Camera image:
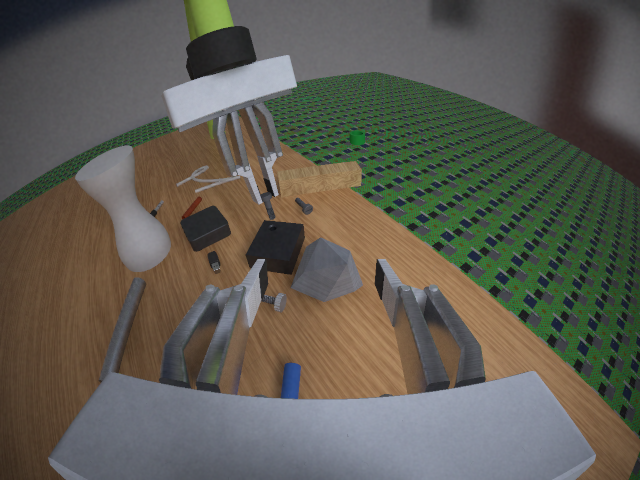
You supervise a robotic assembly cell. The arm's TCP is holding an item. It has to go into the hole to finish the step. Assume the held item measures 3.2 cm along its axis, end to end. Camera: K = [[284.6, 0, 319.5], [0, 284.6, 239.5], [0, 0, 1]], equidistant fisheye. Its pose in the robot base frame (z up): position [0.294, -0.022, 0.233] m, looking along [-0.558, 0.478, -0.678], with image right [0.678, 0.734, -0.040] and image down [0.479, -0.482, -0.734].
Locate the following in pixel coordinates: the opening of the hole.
[272, 227]
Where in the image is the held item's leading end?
[272, 218]
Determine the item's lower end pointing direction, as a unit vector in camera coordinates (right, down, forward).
[0.21, 0.81, 0.54]
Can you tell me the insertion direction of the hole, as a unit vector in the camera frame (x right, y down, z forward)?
[0.04, 0.73, 0.68]
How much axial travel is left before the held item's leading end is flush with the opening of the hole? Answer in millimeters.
10 mm
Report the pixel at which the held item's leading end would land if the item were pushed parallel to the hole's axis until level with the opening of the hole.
[273, 224]
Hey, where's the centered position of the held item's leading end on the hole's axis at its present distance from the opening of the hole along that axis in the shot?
[271, 221]
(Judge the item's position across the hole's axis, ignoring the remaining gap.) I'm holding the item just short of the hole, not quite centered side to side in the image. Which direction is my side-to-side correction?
Leftward.
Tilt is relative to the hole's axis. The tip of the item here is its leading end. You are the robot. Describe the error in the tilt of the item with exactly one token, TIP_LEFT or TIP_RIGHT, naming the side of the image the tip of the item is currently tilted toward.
TIP_RIGHT
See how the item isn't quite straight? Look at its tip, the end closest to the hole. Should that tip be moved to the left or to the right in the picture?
Left
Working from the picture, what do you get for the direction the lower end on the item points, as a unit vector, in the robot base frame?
[0.23, 0.02, -0.97]
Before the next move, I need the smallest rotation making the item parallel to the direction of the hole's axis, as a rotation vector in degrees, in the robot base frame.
[-1, 13, 0]
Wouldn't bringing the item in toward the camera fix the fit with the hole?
Yes
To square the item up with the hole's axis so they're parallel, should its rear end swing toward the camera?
Yes
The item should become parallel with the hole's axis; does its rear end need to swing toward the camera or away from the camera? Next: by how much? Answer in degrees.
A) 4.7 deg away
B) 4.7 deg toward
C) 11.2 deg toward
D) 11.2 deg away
C
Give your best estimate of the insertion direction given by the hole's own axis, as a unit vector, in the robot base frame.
[0.00, 0.00, -1.00]
